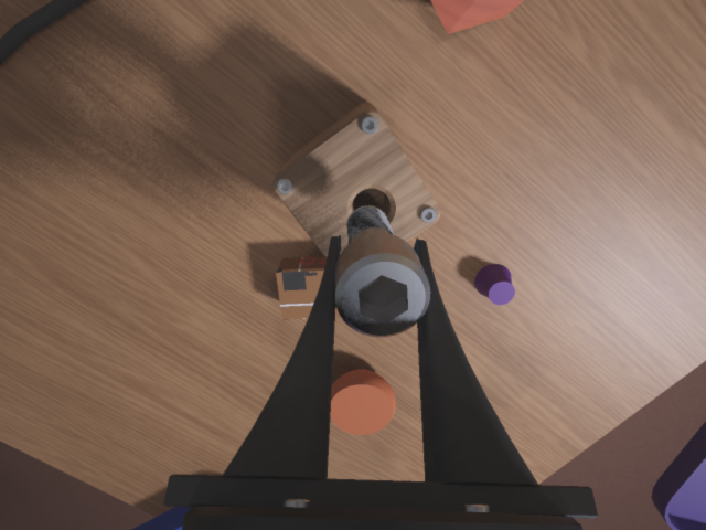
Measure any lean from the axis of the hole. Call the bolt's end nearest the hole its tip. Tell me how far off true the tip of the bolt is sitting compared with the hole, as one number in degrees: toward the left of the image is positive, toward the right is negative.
2°
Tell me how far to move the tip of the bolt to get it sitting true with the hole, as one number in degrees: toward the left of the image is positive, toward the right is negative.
-2°
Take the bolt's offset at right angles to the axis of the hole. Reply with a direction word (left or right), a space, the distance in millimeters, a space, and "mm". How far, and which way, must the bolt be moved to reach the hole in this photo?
right 2 mm
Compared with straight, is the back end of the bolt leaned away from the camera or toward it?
Away from the camera
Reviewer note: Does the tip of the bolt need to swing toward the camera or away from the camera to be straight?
The tip needs to swing 2° away from the camera.
